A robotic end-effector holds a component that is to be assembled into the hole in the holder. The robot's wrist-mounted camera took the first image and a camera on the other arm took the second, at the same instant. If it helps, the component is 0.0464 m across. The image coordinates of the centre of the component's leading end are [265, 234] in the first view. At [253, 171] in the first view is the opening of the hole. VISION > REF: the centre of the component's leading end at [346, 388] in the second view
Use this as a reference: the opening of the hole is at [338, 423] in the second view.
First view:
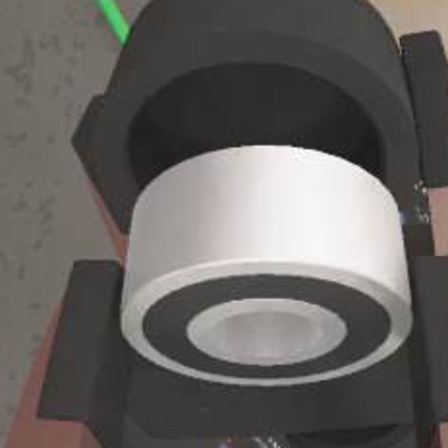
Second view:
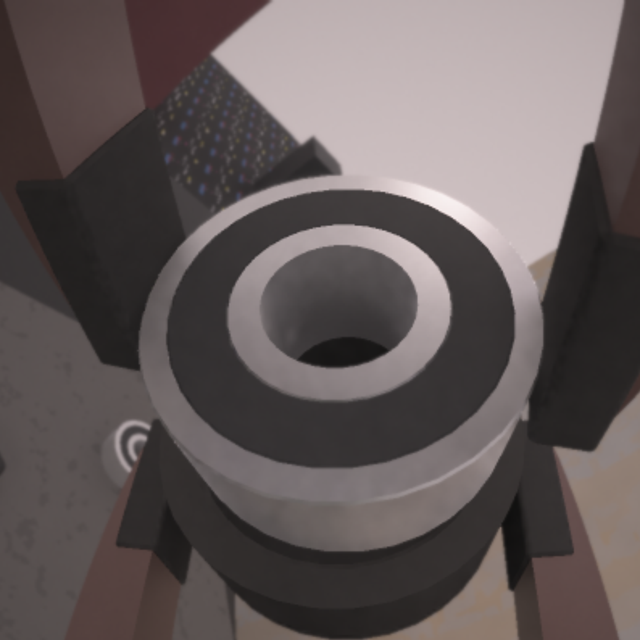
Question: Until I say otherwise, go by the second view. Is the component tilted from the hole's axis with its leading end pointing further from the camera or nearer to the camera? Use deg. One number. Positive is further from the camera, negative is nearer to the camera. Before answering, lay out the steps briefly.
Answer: If it were straight, the component would be seen about 37° from end-on
It's seen about 30° from end-on
Its back end leans 37 - 30 = 7° nearer to the camera, so its leading end points further from the camera
Final answer: 7
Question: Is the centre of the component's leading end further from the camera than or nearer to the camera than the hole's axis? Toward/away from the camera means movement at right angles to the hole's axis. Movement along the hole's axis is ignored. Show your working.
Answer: The second view: leading end at [346, 388], hole at [338, 423]
The first view: leading end at [265, 234], hole at [253, 171]
Let g be the gap along the axis, d the offset away from the second view's camera, and s the offset to the right in the second view
s ≈ 1.7 mm
In the second view it looks 4.8 mm out along the axis: 0.55 g + 0.83 d - 0.01 s = 4.8
In the first view it looks 10.6 mm out along the axis: 0.71 g - 0.63 d - 0.32 s = 10.6
Solving: g = 13.1 mm, d = -2.9 mm
Final answer: nearer
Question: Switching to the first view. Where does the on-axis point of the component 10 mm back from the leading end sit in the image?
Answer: [266, 285]
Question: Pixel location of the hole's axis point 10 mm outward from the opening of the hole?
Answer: [250, 212]
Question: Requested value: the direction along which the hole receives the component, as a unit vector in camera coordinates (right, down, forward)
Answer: [-0.02, -0.73, 0.68]
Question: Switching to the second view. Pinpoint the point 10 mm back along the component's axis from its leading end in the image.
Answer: [342, 347]
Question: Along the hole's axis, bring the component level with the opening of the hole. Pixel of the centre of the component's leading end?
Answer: [350, 437]
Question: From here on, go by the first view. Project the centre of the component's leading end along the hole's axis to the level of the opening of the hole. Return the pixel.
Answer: [268, 179]
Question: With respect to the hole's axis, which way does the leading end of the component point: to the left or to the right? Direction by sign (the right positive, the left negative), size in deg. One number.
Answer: -3
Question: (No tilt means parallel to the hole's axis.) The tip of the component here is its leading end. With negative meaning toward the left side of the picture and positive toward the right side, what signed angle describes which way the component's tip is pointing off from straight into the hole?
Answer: -3°
